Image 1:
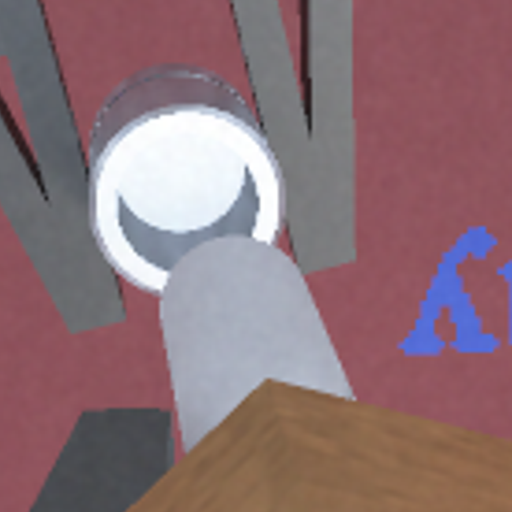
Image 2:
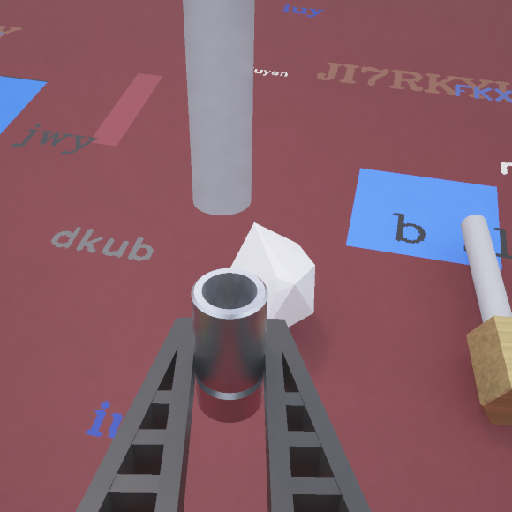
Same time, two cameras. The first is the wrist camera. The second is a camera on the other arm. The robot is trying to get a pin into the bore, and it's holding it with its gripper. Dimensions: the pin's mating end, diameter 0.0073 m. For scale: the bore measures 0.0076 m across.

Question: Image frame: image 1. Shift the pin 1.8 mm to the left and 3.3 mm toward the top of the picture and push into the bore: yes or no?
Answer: No. Swing the pin's rear end 3 degrees toward the top of the picture, pivoting on its tip. Then make that move, and push it straight in.
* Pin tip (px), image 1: [235, 309]
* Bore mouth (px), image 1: [187, 204]
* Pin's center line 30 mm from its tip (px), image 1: [292, 498]
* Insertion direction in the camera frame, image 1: [-0.11, -0.25, 0.96]
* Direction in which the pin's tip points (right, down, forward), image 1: [-0.13, -0.29, 0.95]
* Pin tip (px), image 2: [222, 200]
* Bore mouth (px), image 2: [229, 290]
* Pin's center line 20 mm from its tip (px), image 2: [219, 32]
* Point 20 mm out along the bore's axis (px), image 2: [229, 156]
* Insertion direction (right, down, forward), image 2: [-0.01, 0.73, 0.68]
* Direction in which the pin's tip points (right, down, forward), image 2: [0.00, 0.76, 0.65]
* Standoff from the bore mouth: 11.8 mm
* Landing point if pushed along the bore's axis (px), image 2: [222, 273]
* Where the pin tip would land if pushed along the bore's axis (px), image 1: [223, 266]

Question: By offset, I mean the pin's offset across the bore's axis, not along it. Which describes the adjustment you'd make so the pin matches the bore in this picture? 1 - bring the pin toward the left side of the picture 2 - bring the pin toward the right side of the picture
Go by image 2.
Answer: 2

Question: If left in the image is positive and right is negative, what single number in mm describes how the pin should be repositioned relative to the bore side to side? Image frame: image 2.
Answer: -0.9 mm
